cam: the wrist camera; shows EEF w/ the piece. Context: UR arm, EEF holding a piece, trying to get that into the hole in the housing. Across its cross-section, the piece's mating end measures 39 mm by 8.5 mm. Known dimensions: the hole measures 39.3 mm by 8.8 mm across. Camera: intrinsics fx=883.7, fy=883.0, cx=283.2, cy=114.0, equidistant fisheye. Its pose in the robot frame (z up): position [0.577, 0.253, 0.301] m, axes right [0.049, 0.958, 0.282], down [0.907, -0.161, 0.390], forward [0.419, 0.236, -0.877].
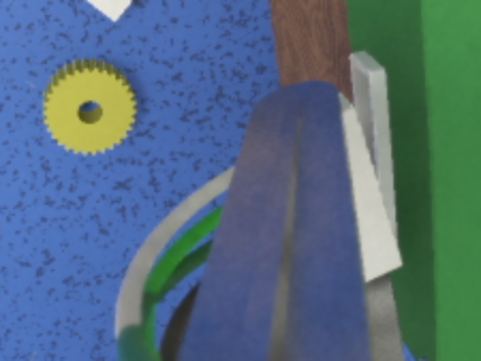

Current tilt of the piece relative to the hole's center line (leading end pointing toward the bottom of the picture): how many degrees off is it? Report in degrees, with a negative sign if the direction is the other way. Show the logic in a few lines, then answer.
Leading end at (373, 181)
10 mm back along its center line: (327, 202)
If it were straight, that would be at (325, 194)
The difference has a component of 8.4 px toward the bottom of the picture
At about 5.08 px/mm, that's 8.4 / 5.08 = 1.7 mm
Its back end leans asin(1.7 / 10) = 10° that way, so its leading end points toward the top of the picture
=> -10
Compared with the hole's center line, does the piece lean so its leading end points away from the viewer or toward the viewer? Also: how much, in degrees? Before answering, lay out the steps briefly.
If it were straight, the piece would be seen about 74° from end-on
It's seen about 79° from end-on
Its back end leans 79 - 74 = 5° away from the viewer, so its leading end points toward the viewer
=> 5° toward
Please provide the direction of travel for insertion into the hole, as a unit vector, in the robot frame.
[-0.07, 1.00, 0.00]
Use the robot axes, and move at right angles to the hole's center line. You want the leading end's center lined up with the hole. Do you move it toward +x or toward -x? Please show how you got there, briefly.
Move toward the bottom of the picture ≈ -5.8 mm, along [0.85, 0.06, 0.52]
Move away from the viewer ≈ 11.9 mm, along [0.52, 0.04, -0.85]
x: -5.8 × 0.85 + 11.9 × 0.52 = 1.3 mm
=> +x
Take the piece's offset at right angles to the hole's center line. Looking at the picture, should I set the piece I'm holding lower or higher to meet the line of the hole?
higher
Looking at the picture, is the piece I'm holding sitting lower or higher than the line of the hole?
lower
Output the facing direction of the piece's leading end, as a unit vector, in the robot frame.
[-0.26, 0.97, -0.01]
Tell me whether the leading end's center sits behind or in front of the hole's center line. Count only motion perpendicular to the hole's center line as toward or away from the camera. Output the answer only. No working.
In front
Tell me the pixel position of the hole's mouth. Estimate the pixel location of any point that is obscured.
(367, 154)
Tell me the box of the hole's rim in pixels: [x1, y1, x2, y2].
[352, 62, 380, 240]
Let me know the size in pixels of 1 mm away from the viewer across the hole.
1.3
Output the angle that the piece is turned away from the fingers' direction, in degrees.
69
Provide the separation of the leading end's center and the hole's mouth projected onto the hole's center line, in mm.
3.8
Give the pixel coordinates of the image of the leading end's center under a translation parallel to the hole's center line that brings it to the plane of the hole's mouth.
(390, 177)
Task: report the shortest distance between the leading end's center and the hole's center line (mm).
13.2
